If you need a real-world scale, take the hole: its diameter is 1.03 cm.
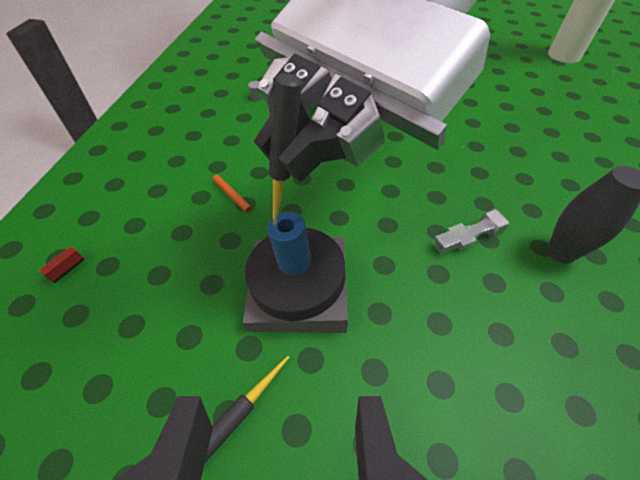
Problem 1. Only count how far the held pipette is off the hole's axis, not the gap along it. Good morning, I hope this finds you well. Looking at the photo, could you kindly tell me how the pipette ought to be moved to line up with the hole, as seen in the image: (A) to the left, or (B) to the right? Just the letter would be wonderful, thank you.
B

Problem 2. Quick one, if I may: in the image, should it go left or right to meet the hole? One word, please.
right

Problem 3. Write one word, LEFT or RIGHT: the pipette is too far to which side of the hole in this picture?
LEFT

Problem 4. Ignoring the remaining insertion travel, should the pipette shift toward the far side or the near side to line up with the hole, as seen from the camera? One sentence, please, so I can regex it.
It should shift toward the far side.

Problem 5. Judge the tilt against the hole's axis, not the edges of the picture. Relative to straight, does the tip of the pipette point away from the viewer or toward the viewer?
toward

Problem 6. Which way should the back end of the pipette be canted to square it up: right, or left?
It should be canted left.

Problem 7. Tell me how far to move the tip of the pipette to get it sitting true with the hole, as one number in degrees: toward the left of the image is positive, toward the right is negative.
-15°
